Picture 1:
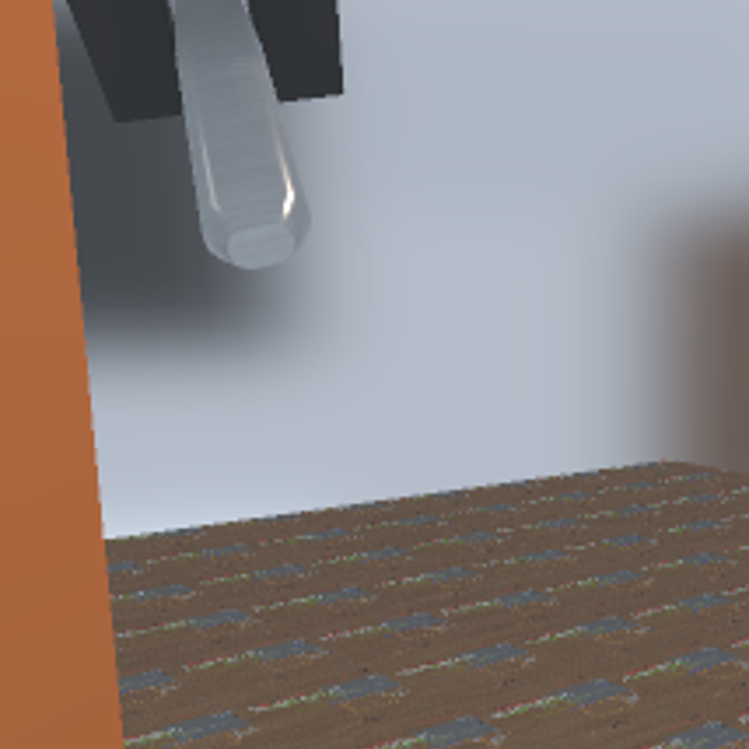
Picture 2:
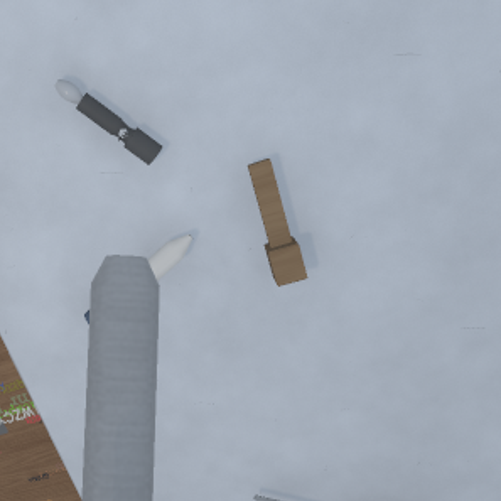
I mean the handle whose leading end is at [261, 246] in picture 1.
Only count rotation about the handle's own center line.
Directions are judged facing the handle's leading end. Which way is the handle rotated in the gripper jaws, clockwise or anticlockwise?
anticlockwise
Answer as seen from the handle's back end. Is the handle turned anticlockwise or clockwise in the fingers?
clockwise
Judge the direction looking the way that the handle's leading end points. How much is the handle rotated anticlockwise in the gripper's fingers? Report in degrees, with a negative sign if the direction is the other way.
-4.9
